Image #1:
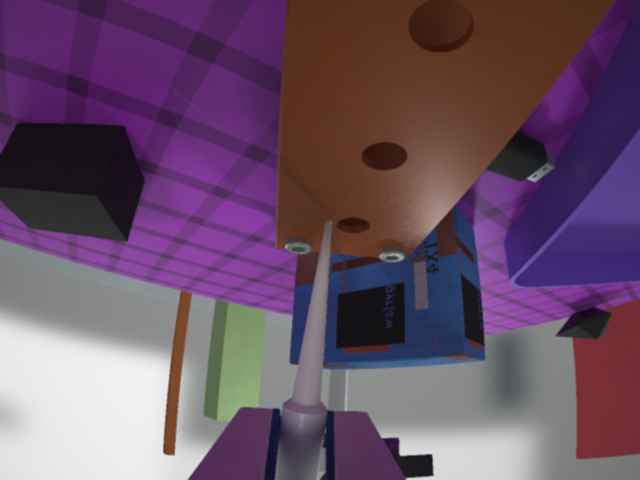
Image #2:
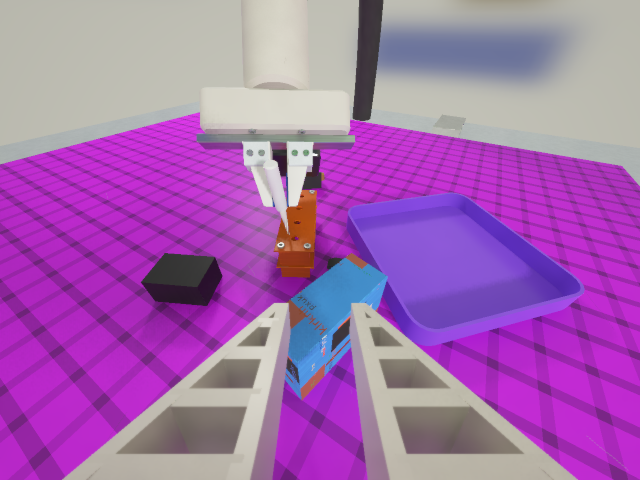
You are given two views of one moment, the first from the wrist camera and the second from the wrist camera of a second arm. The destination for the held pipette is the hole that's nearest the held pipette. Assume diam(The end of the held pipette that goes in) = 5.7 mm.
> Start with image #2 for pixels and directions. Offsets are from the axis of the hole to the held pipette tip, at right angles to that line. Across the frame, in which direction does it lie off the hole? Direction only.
left

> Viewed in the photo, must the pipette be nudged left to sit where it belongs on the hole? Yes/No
No

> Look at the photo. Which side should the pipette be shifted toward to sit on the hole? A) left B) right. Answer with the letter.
B

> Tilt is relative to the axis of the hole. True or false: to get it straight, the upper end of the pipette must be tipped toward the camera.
False

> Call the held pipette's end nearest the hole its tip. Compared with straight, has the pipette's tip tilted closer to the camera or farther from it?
Farther from the camera.

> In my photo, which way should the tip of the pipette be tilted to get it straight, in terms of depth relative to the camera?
Toward the camera

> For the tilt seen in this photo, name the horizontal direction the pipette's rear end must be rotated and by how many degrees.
Right, 5°

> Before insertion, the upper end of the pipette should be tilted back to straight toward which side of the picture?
Right

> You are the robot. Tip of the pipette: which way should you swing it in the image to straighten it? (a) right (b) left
b

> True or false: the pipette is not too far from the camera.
False

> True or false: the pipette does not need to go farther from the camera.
True

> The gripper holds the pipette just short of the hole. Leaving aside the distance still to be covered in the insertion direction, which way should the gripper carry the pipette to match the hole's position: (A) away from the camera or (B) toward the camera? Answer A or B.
B
